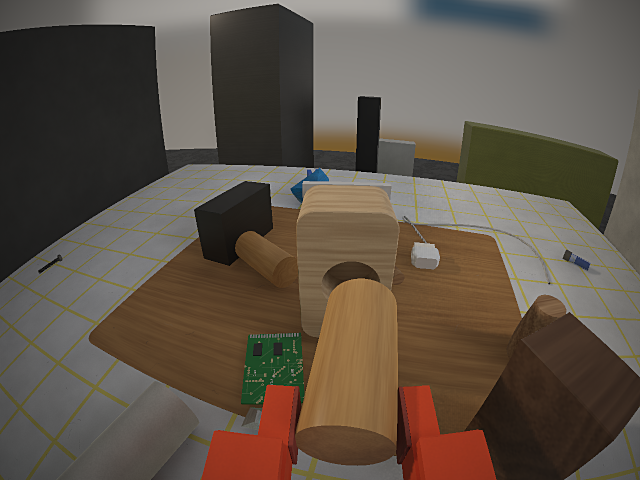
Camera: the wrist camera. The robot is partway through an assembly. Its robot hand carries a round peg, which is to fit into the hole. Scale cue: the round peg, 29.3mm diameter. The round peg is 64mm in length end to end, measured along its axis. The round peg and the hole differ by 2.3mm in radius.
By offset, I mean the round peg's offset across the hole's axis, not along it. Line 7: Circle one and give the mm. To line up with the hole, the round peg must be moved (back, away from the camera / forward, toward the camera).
Back, away from the camera, 20.5 mm
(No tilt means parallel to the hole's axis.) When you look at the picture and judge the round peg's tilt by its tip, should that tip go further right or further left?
The tip should go further left.
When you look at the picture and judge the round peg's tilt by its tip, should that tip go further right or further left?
The tip should go further left.
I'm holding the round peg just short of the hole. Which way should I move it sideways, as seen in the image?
Left.
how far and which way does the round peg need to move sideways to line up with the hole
4.9 mm left
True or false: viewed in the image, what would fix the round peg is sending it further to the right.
False
